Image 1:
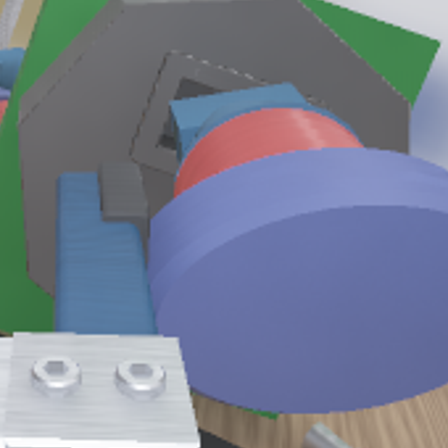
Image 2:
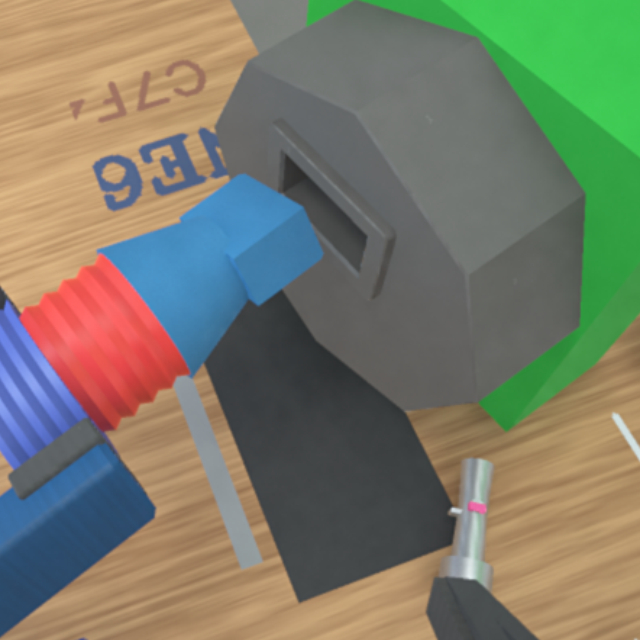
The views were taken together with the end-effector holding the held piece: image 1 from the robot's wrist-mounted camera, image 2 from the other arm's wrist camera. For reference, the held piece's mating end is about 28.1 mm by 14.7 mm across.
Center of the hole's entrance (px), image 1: x=229, y=133
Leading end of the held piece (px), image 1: x=231, y=119
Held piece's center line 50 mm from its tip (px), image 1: x=283, y=212
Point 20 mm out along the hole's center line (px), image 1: x=249, y=155
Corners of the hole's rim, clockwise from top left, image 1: x=184, y=81, x=301, y=121, x=274, y=185, x=159, y=146
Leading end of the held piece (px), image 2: x=282, y=212
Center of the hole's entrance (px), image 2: x=319, y=214
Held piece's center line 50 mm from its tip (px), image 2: x=114, y=335
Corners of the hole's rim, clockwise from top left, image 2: x=282, y=152, x=365, y=236, x=356, y=275, x=280, y=194
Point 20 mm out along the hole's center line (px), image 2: x=254, y=255
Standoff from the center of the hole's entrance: 9.0 mm
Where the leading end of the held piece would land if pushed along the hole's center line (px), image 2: x=312, y=193
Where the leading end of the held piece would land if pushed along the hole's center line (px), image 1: x=223, y=111

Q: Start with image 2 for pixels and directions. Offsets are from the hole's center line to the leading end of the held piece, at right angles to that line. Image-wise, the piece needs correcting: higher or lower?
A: Lower

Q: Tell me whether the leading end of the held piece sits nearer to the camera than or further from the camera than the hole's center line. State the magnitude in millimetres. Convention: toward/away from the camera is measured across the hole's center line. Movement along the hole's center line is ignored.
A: Nearer, 2.6 mm

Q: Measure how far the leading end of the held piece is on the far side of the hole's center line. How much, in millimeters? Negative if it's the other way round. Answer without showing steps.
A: -2.6

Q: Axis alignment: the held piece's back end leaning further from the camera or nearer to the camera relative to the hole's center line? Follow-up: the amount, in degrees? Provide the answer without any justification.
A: Further, 6°

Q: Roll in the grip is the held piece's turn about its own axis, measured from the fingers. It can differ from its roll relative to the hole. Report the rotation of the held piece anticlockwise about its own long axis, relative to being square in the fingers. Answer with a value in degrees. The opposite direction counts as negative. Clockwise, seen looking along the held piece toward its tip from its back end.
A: 11

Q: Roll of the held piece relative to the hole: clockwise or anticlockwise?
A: Anticlockwise

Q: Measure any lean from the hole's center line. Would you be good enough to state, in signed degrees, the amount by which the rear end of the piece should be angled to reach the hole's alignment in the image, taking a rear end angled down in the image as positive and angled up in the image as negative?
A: -4°

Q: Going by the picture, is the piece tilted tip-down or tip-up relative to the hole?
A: tip-up
